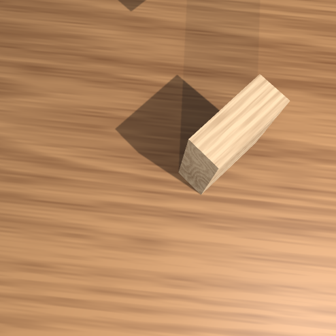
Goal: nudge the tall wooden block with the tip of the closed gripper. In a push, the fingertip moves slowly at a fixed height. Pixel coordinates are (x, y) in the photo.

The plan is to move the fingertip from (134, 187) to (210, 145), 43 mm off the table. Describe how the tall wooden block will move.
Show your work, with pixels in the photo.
In the photo, it goes mostly right.
The center of mass is at (227, 141). Projected to the push's height, it's at (231, 133).
The push's line passes through the center of mass.
Pushing right, through the center of mass, slides it with almost no turn.
Answer: It slides along with almost no turn.
